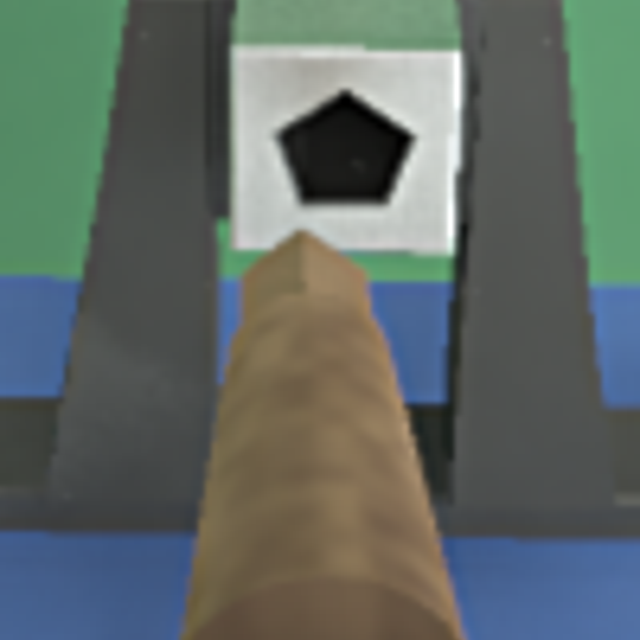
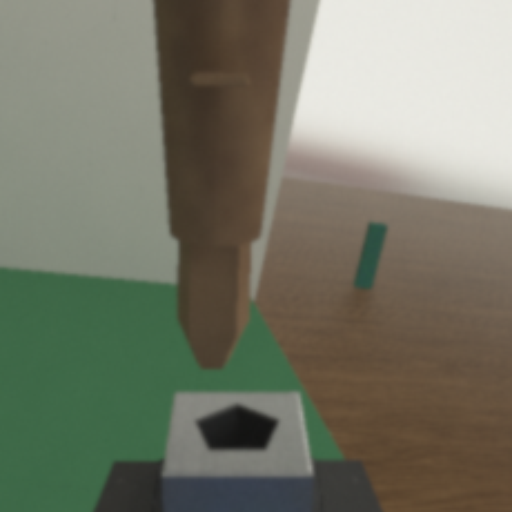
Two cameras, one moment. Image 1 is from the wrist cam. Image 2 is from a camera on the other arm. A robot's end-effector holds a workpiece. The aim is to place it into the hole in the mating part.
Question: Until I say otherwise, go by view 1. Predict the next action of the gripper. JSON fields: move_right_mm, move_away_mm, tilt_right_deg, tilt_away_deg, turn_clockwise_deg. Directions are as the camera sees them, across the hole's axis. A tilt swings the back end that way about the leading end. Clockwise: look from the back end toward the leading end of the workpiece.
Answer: {"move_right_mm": 3.0, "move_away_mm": -1.9, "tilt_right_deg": -2, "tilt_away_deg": 2, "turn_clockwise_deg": 1}
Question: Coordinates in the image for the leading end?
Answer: (302, 251)
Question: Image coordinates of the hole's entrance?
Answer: (344, 155)
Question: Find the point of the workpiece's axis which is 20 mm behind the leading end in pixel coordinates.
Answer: (309, 428)
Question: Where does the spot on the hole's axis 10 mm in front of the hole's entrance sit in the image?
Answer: (344, 231)
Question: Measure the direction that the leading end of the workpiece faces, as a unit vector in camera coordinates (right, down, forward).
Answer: [-0.05, -0.32, 0.95]
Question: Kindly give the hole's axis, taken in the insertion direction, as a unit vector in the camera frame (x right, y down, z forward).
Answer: [-0.01, -0.36, 0.93]
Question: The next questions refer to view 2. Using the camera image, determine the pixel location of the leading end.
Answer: (211, 363)
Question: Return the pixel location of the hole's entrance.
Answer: (237, 428)
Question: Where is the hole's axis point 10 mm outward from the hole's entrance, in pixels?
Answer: (236, 353)
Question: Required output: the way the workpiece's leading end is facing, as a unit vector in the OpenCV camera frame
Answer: [-0.03, 0.98, 0.18]
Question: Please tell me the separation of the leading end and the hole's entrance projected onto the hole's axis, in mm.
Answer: 9.7
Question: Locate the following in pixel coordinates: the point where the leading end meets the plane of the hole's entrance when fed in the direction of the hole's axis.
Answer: (212, 437)
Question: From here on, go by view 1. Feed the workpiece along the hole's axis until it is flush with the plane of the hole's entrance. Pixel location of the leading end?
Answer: (304, 176)
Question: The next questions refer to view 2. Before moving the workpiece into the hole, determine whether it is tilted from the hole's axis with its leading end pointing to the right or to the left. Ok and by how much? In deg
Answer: 2 degrees left
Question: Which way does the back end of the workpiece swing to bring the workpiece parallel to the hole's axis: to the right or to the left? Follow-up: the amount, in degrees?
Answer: 2 degrees left
